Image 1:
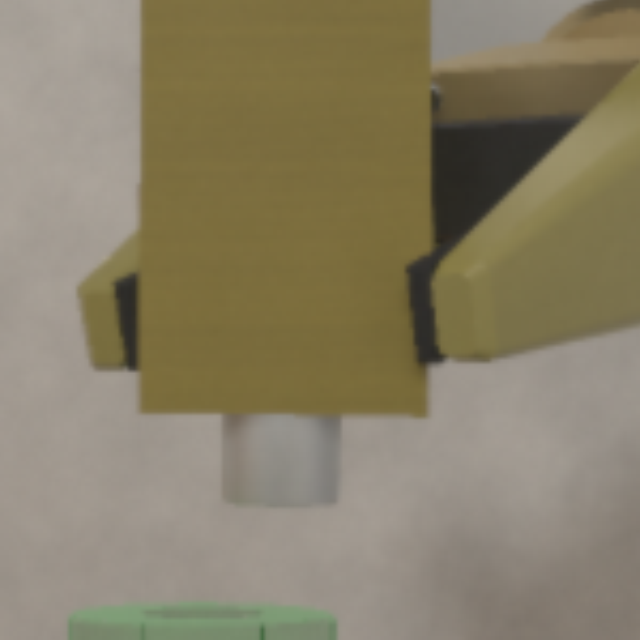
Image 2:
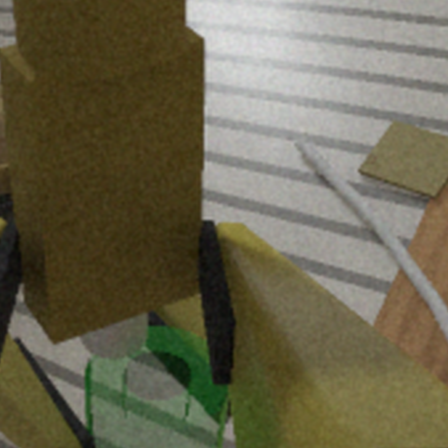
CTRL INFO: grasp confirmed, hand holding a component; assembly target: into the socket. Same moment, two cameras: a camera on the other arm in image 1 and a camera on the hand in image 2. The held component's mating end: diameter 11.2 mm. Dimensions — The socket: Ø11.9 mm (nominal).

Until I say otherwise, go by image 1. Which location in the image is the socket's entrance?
(202, 613)
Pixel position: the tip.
(280, 502)
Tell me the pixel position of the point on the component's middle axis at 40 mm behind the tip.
(284, 76)
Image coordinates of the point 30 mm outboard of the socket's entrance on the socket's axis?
(203, 298)
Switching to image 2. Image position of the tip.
(113, 337)
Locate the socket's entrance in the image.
(157, 375)
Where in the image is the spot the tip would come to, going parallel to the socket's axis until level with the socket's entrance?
(113, 380)
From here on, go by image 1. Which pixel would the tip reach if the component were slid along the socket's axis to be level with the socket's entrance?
(279, 615)
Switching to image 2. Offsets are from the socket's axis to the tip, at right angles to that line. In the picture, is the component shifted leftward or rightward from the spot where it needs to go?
It's shifted leftward.
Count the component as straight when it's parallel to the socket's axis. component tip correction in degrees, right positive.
-2
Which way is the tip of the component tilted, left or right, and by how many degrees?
Right, 2 degrees
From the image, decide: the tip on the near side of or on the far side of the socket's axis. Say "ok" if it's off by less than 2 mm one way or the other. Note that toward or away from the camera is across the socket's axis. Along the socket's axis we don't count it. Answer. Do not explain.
ok
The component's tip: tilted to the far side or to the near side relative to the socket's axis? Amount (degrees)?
near side, 3°
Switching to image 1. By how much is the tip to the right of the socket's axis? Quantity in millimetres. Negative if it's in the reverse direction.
7.3
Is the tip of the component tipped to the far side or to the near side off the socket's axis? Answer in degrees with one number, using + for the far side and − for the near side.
4
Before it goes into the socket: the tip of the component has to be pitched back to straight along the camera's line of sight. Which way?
Toward the lens
